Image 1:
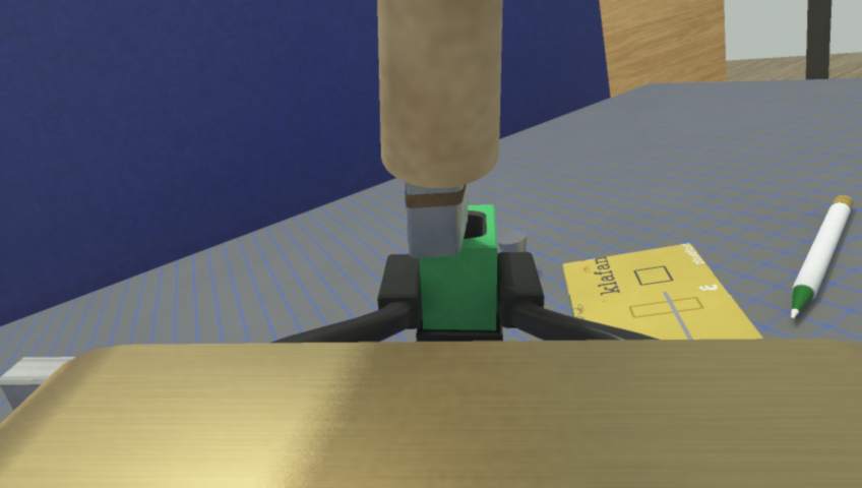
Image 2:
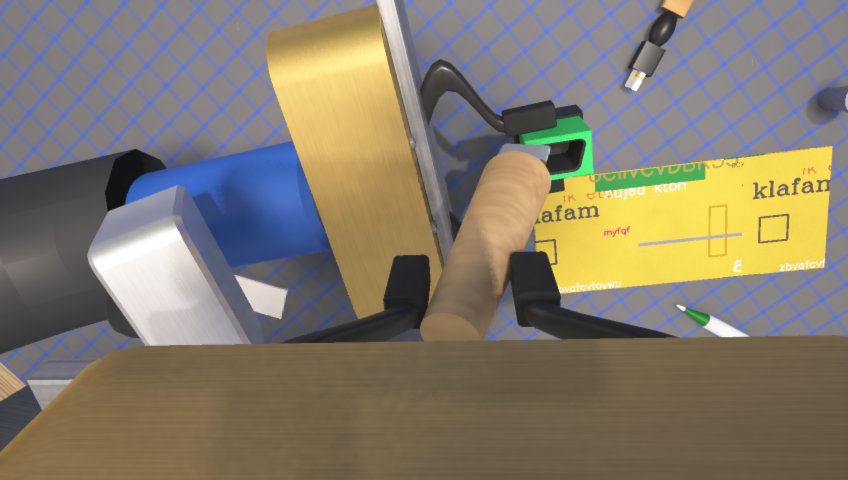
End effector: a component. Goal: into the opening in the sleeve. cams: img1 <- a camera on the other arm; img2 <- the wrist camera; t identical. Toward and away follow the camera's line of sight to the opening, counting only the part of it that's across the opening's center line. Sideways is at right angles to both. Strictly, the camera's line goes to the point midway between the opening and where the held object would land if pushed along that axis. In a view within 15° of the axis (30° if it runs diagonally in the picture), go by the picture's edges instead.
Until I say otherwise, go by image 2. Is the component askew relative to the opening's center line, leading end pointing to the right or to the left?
right
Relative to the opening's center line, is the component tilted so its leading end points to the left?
no
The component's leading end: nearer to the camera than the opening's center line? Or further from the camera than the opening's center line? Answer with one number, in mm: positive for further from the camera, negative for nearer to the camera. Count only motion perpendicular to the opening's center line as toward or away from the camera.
-7
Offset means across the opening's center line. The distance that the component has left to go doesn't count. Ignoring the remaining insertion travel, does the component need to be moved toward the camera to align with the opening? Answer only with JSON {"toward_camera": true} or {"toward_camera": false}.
{"toward_camera": false}
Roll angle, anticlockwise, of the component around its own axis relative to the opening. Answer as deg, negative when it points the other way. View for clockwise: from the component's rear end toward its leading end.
-7
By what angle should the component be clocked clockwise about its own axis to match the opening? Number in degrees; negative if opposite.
-7
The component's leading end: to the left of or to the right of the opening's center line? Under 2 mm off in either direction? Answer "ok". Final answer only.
left
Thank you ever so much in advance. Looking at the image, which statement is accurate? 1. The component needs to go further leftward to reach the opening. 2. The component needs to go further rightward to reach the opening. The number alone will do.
2
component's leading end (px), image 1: (440, 233)
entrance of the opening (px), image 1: (459, 223)
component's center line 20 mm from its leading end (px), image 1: (440, 148)
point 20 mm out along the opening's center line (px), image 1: (458, 135)
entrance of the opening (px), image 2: (559, 158)
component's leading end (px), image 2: (526, 156)
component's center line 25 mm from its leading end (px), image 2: (512, 188)
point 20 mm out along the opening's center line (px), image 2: (570, 178)
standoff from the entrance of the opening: 3 mm
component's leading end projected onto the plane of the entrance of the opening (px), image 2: (525, 154)
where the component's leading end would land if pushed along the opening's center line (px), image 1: (440, 246)
